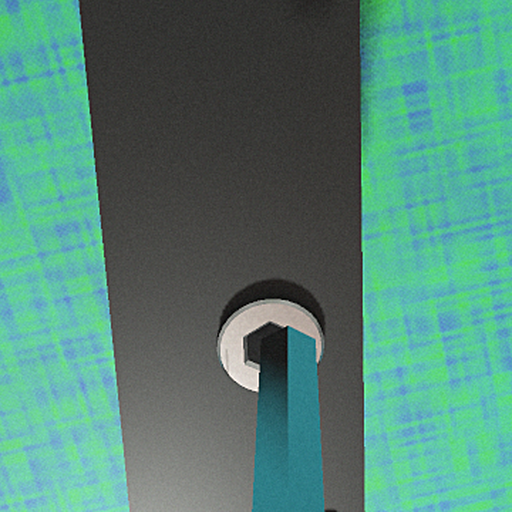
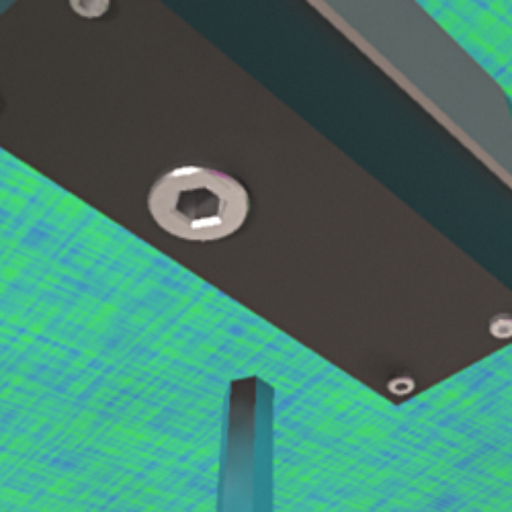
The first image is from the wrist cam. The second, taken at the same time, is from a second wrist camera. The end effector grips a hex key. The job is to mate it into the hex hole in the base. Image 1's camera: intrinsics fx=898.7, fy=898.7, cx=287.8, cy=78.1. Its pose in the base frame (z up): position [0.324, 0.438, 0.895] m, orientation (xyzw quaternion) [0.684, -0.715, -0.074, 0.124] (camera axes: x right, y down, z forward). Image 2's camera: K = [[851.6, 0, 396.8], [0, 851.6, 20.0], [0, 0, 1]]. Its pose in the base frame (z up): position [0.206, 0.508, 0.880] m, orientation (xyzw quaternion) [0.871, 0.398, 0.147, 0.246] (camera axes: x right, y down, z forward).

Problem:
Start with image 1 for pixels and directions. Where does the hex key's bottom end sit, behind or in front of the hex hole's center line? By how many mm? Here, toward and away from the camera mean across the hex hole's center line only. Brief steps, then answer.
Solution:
Image 1: tip at (288, 350), hex hole at (271, 348)
Image 2: tip at (248, 389), hex hole at (198, 207)
Let g be the gap along the axis, d the offset away from image 1's camera, and s the offset to the right in image 1
s ≈ 1.9 mm
In image 1 it looks 0.4 mm out along the axis: 0.54 g + 0.84 d - 0.01 s = 0.4
In image 2 it looks 21.2 mm out along the axis: 0.72 g - 0.37 d + 0.59 s = 21.2
Solving: g = 21.2 mm, d = -13.1 mm
Final answer: In front, 13.1 mm
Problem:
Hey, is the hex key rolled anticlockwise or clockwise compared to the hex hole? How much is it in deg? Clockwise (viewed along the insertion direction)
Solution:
Clockwise, 2 degrees
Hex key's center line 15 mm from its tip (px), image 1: (288, 449)
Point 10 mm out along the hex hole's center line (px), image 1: (275, 396)
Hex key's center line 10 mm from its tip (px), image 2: (246, 464)
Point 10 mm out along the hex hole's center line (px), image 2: (188, 263)
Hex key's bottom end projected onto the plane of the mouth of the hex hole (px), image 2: (261, 258)
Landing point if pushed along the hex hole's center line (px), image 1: (275, 255)
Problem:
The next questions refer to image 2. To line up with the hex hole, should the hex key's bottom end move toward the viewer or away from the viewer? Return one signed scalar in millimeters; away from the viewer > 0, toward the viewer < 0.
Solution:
-9.1
